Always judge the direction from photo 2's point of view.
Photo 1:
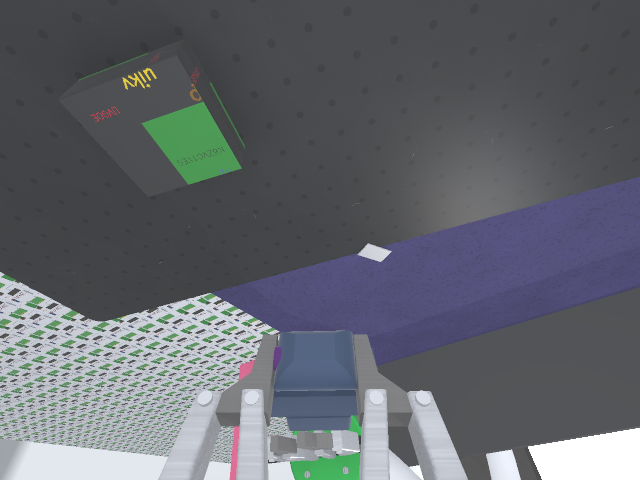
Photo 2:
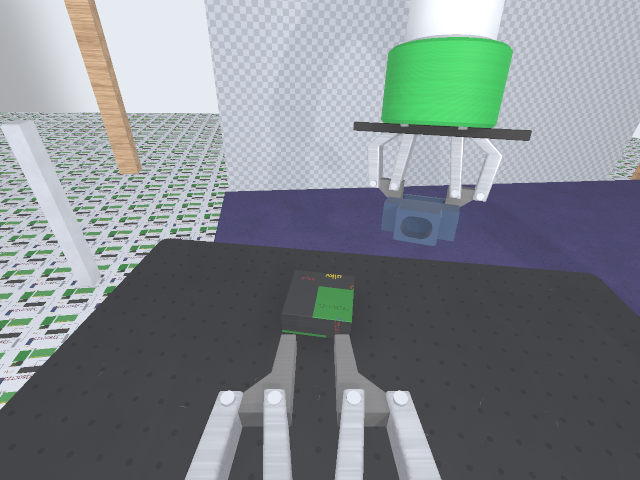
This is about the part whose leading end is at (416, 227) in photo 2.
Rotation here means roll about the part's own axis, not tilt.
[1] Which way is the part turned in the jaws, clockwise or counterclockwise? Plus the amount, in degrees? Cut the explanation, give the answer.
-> 0 deg
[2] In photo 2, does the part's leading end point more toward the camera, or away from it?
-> Toward
